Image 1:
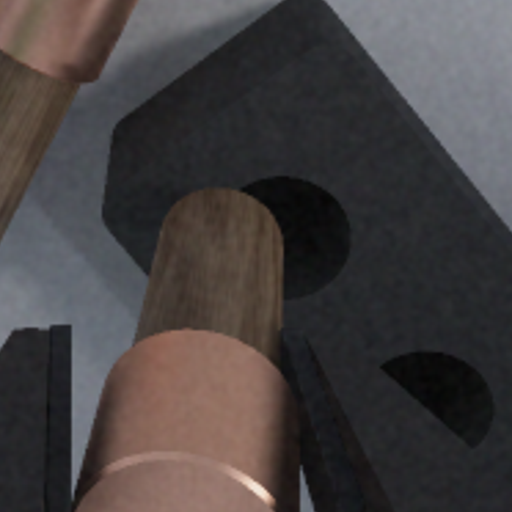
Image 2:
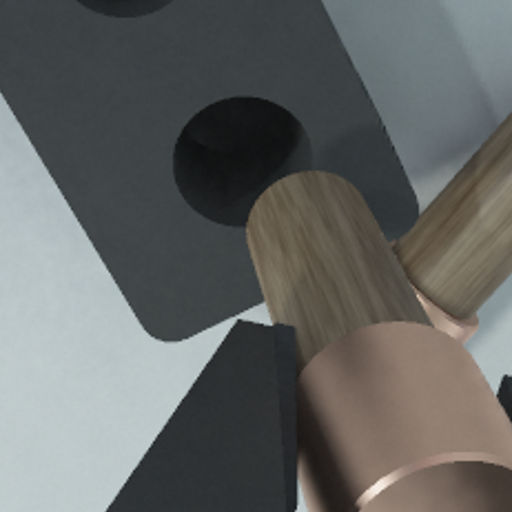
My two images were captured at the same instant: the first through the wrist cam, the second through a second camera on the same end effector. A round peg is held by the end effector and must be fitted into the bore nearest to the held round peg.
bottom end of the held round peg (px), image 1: (220, 244)
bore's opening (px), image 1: (281, 239)
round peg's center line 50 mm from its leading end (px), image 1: (191, 473)
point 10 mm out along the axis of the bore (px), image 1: (288, 271)
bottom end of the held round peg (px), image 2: (308, 228)
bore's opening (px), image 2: (243, 162)
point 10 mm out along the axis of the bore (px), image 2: (246, 192)
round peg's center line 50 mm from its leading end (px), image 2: (411, 470)
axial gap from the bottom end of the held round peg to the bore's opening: 10 mm
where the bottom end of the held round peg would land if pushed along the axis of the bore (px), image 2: (301, 198)
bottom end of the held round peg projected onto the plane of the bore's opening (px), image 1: (218, 213)
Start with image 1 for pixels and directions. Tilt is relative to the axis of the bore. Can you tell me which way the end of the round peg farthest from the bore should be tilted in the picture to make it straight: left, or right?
Right
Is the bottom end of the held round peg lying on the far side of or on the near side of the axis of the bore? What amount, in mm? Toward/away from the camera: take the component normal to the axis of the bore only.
near side, 5 mm
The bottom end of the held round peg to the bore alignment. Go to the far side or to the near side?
far side
